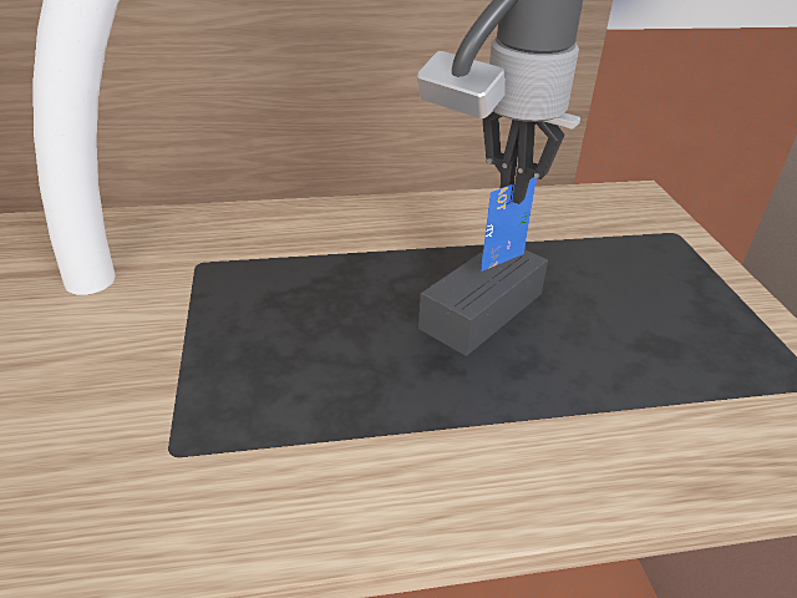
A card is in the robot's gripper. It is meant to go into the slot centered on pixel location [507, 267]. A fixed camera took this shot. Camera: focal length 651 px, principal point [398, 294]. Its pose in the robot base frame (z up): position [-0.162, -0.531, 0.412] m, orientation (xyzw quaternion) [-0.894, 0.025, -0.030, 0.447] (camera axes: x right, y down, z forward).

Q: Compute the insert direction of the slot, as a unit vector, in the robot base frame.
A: [0.00, 0.00, -1.00]
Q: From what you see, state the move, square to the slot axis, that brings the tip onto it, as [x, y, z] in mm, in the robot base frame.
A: [10.4, 15.2, 0.0]
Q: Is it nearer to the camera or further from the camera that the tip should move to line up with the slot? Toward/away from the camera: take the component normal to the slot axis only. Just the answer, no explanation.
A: further
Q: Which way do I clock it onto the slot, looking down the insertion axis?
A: Counterclockwise
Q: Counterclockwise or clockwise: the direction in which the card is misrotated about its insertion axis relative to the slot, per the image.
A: clockwise
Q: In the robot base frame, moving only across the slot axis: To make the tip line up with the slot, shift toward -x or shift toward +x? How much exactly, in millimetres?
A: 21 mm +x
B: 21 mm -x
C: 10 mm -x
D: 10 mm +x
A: D
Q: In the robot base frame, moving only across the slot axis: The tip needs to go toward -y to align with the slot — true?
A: no
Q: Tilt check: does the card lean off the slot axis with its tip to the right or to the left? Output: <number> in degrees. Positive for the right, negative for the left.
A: 0
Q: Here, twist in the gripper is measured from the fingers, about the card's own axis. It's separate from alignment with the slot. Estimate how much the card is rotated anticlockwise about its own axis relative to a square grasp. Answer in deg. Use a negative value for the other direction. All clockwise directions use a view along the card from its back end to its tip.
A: -22
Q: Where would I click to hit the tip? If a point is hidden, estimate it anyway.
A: [502, 262]
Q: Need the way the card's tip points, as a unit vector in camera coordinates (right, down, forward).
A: [-0.02, 0.78, 0.63]
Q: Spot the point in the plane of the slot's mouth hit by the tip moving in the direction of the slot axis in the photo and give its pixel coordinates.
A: [500, 276]
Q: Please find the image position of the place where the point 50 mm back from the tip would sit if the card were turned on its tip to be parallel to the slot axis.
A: [509, 217]
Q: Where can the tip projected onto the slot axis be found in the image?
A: [509, 253]
